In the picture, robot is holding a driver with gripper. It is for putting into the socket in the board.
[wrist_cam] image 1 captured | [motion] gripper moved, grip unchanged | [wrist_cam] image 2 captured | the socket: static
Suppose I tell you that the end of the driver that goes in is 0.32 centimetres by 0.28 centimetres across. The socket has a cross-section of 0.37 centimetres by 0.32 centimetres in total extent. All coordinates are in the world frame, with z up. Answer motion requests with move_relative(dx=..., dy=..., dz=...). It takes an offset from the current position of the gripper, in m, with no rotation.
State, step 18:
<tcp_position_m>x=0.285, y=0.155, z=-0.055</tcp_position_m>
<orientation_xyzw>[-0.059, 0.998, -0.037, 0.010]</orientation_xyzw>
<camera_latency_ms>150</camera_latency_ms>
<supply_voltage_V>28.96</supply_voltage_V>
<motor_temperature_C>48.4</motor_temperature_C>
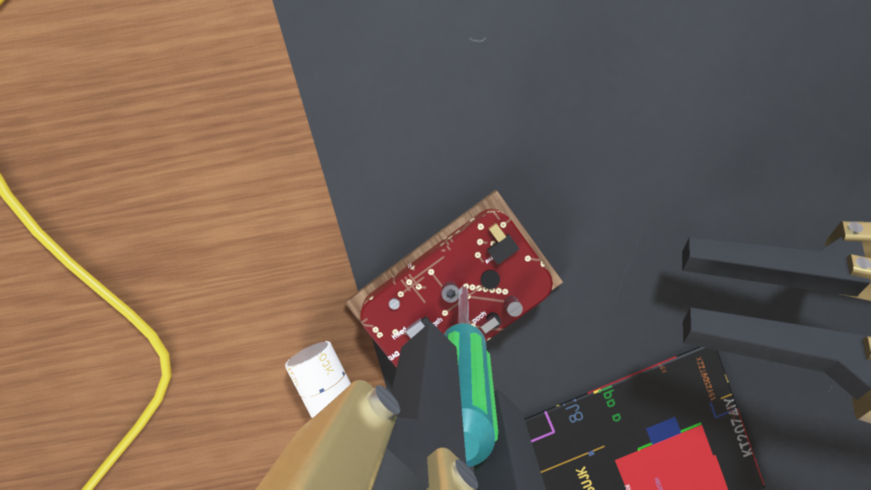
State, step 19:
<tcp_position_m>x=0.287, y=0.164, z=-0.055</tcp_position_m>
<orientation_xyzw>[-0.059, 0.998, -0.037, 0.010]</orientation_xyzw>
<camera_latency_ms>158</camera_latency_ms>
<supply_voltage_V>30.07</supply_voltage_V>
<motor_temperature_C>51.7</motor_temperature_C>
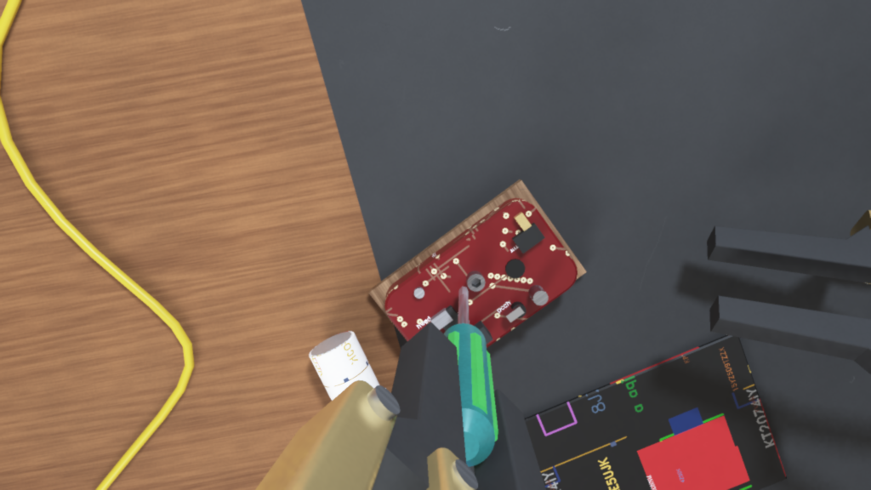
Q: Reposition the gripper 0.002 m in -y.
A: move_relative(dx=0.000, dy=-0.002, dz=0.000)
